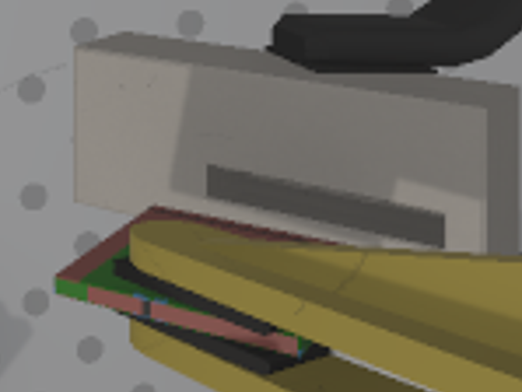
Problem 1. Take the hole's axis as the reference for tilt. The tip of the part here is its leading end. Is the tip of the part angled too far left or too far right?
Too far left
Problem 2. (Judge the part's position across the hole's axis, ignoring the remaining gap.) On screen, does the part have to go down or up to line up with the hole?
Up
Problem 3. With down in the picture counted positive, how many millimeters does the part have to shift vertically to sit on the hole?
-3.9 mm
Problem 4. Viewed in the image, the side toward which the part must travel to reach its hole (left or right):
Right
